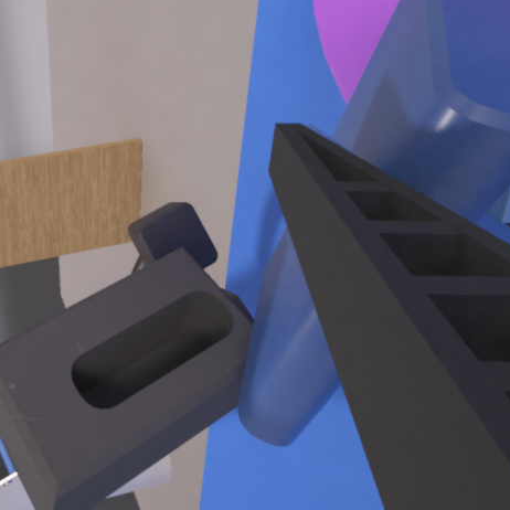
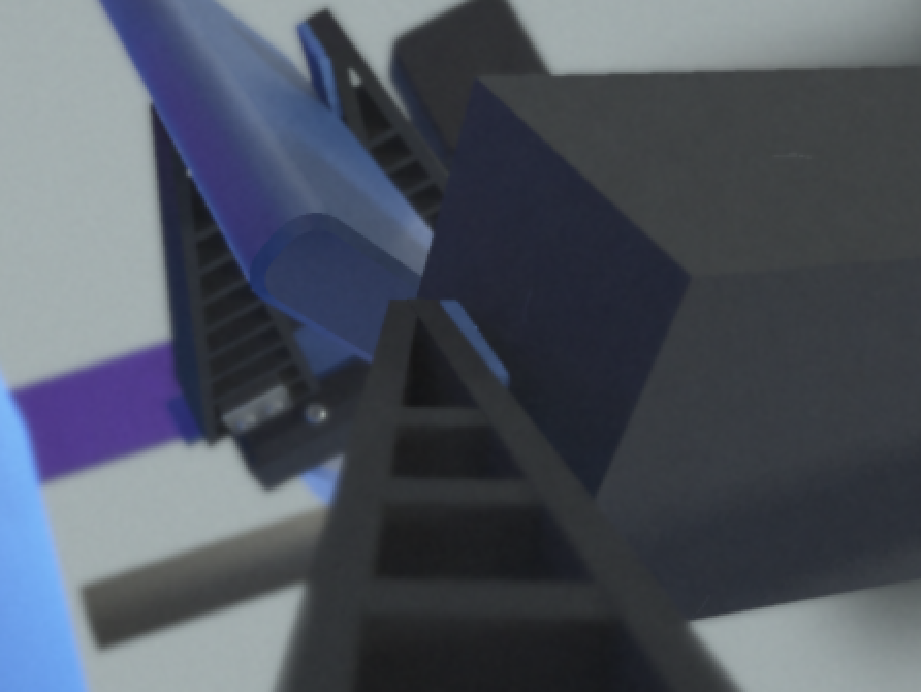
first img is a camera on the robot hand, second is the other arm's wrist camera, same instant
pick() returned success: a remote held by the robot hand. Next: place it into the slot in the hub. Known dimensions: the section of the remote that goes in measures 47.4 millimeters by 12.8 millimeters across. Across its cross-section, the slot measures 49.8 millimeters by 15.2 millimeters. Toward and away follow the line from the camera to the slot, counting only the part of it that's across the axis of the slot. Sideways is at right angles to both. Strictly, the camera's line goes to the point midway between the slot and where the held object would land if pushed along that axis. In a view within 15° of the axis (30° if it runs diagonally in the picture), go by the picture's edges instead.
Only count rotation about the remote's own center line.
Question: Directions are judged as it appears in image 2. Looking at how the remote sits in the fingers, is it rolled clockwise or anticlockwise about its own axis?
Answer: anticlockwise

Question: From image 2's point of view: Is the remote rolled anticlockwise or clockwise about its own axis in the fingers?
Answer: anticlockwise

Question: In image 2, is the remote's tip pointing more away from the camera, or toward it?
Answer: toward

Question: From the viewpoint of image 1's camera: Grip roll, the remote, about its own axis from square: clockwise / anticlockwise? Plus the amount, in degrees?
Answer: 25 deg clockwise

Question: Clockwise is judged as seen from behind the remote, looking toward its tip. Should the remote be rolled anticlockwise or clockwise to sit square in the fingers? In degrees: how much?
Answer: 25 deg anticlockwise
